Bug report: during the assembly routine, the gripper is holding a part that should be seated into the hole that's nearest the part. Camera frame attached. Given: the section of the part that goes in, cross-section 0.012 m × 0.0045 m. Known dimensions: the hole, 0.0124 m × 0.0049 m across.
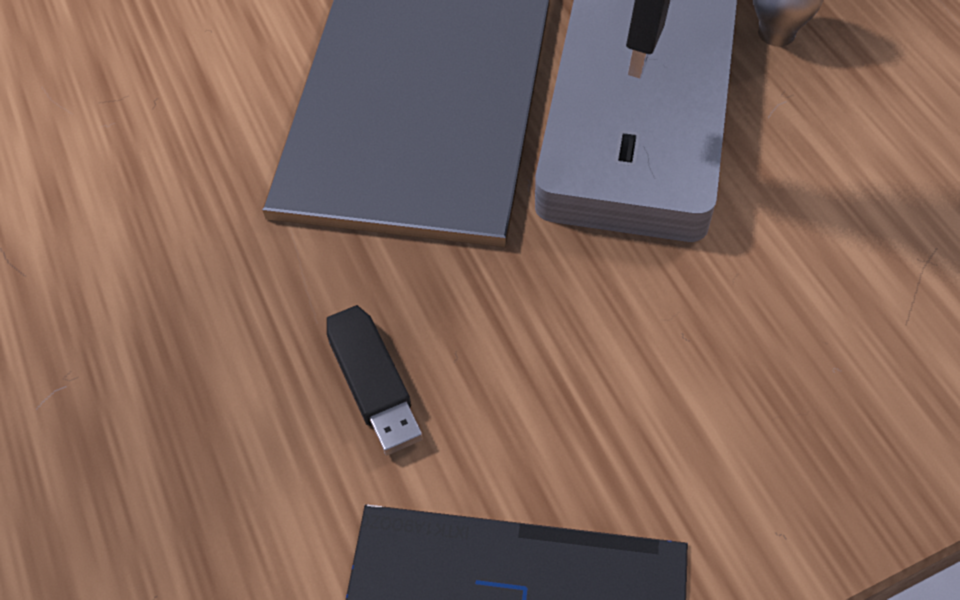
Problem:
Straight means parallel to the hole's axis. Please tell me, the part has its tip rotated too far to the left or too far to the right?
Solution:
Too far to the left.
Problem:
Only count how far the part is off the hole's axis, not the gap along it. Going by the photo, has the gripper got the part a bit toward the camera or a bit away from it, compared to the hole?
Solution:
A bit away from the camera, 9 mm.
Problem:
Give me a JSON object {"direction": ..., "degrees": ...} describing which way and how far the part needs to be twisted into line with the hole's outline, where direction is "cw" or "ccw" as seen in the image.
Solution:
{"direction": "ccw", "degrees": 10}
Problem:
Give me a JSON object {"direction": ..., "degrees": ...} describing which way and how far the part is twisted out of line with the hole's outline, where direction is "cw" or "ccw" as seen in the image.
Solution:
{"direction": "cw", "degrees": 10}
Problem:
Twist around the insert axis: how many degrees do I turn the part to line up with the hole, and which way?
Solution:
10°, counterclockwise
